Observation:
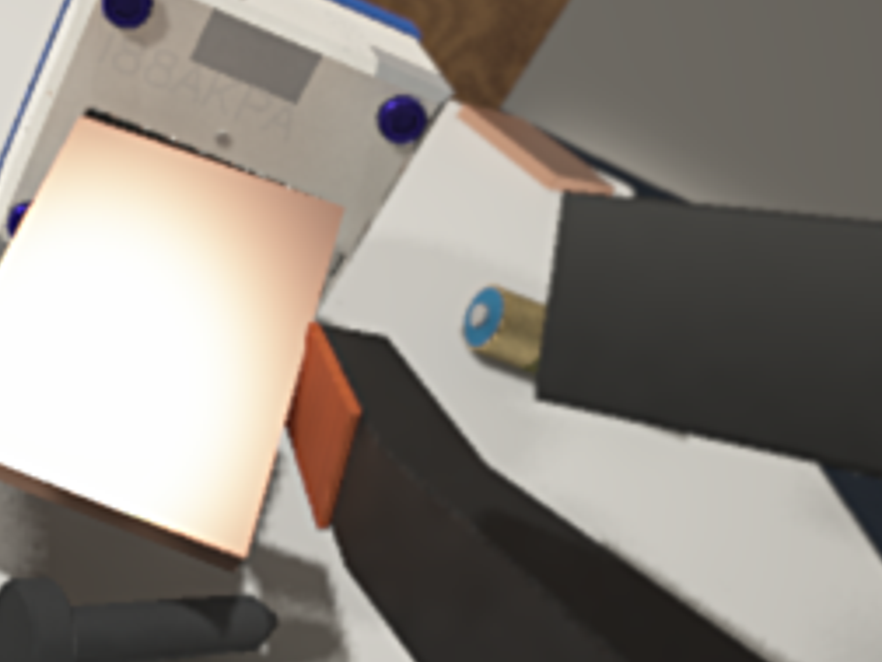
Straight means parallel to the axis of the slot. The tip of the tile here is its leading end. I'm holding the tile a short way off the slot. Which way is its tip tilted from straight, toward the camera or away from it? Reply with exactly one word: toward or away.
toward
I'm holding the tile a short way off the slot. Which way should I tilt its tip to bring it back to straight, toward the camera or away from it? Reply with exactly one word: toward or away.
away
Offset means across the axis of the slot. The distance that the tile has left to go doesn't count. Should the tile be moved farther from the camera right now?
Yes
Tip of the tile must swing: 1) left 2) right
1
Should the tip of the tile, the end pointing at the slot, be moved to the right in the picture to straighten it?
No
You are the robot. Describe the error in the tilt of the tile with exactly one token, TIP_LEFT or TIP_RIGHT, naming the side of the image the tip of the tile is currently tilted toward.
TIP_RIGHT
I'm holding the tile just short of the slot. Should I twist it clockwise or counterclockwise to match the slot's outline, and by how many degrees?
Clockwise, 13 degrees.
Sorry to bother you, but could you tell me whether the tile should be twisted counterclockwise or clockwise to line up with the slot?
Clockwise
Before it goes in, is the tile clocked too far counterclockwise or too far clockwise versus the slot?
counterclockwise
